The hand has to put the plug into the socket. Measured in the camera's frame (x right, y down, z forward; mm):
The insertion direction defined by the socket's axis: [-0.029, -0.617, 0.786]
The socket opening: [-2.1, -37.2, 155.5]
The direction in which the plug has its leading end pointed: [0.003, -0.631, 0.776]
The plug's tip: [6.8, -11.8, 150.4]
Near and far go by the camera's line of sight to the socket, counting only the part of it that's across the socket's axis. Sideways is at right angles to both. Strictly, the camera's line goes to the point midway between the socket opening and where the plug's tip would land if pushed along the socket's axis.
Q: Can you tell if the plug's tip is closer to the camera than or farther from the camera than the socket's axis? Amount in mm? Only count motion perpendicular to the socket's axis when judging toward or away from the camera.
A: farther, 17.5 mm
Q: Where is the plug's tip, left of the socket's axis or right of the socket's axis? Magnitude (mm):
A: right, 6.8 mm
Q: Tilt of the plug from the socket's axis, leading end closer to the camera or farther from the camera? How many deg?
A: closer, 1°
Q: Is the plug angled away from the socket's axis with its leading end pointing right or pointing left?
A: right
